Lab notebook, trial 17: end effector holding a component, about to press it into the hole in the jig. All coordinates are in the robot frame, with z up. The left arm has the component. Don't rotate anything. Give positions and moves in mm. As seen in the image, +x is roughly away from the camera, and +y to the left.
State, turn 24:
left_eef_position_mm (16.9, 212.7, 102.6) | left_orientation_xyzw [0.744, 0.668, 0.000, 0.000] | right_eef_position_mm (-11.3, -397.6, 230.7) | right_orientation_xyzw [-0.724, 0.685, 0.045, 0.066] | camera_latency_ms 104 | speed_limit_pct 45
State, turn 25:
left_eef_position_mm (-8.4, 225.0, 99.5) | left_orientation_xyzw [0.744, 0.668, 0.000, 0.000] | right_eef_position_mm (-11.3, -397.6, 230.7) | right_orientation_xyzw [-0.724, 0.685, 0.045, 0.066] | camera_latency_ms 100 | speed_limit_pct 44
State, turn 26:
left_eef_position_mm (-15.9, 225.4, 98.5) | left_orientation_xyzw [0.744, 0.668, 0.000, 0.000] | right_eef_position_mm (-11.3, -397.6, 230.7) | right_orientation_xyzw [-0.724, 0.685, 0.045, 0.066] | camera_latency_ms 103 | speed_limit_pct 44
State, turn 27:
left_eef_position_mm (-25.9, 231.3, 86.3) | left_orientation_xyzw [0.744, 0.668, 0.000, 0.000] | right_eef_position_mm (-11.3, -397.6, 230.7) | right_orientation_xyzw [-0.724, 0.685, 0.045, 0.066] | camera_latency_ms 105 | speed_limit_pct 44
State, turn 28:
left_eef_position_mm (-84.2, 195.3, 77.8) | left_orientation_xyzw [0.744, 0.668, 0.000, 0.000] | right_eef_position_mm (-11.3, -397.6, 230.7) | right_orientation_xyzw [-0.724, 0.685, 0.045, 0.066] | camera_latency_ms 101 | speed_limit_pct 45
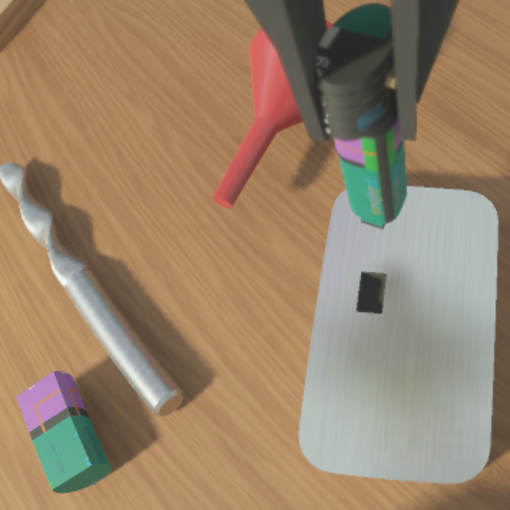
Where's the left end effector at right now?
(-84.2, 195.3, 77.8)
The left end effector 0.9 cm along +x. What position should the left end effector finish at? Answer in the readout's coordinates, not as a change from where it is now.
(-75.2, 195.3, 77.8)
